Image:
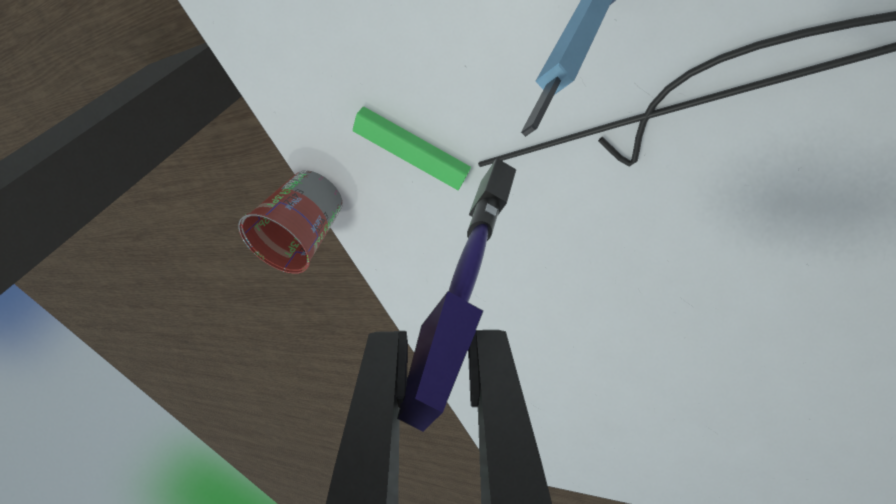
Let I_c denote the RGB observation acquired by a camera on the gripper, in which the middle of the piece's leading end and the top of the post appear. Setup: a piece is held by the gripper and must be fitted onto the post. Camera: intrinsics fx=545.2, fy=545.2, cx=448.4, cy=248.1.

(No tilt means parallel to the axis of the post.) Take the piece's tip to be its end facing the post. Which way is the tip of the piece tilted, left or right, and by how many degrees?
Left, 5 degrees
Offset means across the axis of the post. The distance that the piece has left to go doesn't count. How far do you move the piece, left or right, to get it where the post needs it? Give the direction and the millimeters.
1.9 mm right
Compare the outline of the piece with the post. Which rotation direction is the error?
Counterclockwise
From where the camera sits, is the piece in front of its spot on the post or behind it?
behind
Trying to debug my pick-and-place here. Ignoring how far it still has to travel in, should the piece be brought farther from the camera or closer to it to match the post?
Closer
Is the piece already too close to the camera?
No
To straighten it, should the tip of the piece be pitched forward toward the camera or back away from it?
The tip should be pitched forward toward the camera.
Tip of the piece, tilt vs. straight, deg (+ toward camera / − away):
-9°
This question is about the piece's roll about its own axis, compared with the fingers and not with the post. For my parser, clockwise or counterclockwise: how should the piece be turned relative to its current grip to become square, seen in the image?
counterclockwise
